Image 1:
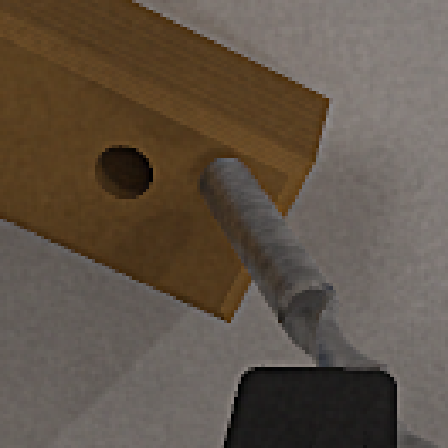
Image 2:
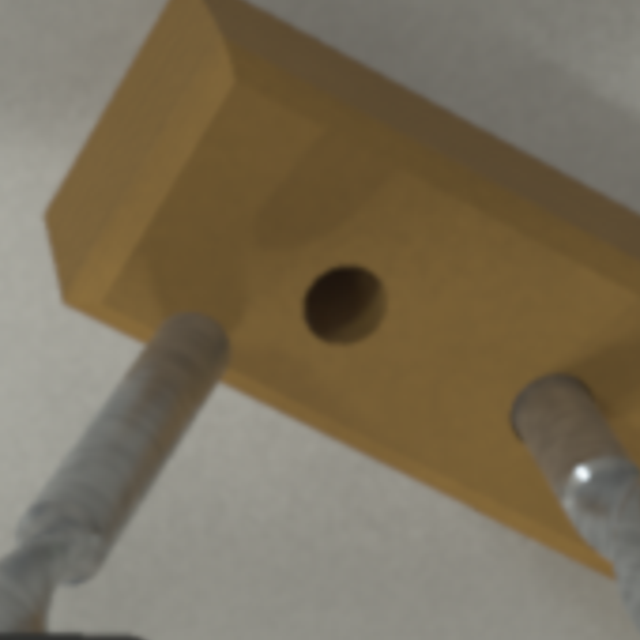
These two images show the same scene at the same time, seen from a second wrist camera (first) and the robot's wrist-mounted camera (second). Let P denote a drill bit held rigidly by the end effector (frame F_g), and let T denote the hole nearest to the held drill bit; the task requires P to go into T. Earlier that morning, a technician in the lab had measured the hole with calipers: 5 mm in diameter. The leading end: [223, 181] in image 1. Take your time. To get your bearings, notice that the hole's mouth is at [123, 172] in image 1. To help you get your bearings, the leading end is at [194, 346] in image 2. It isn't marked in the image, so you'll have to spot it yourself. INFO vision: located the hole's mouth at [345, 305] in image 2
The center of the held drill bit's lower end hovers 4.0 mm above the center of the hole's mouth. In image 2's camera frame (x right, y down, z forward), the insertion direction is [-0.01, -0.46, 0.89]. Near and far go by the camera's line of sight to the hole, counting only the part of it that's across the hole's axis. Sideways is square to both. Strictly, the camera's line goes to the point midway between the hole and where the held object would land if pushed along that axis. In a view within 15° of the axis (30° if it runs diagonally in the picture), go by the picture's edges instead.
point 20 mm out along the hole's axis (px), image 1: [71, 273]
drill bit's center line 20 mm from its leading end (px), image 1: [287, 276]
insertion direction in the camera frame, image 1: [0.02, -0.46, 0.89]
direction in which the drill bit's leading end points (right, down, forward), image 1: [-0.35, -0.42, 0.84]
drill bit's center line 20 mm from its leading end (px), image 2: [94, 493]
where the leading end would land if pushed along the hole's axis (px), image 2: [185, 320]
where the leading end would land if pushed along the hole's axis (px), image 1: [230, 163]

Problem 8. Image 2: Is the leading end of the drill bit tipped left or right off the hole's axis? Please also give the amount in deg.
20 deg right

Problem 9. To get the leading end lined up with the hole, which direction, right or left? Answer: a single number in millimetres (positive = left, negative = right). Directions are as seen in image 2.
-8.7

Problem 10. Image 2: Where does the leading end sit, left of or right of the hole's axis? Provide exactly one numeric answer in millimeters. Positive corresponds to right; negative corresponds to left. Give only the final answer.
-8.7
